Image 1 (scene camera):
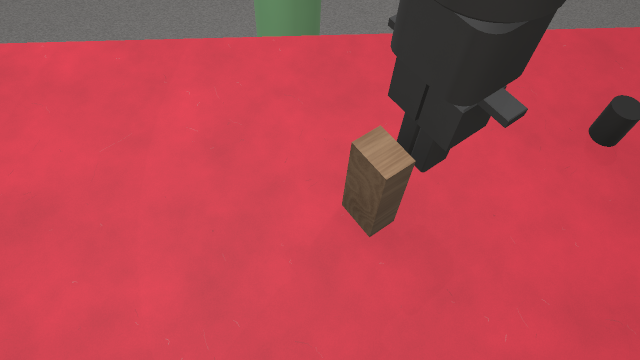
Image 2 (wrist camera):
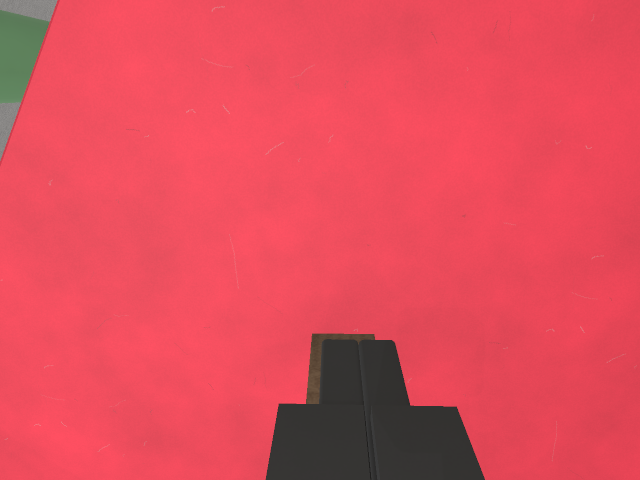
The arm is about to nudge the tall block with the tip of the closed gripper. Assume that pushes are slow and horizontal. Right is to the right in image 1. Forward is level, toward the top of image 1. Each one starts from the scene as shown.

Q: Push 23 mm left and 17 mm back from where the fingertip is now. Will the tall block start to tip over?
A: Yes

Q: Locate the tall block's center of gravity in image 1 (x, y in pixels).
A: (374, 185)

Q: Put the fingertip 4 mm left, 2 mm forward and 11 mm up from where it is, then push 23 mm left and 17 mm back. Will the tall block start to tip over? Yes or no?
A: Yes

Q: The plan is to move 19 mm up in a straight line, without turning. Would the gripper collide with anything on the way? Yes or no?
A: No

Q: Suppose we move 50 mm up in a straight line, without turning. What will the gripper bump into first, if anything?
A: Nothing

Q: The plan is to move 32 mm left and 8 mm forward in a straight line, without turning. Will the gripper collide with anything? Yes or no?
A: Yes

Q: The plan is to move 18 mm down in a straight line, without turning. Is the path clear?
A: Yes
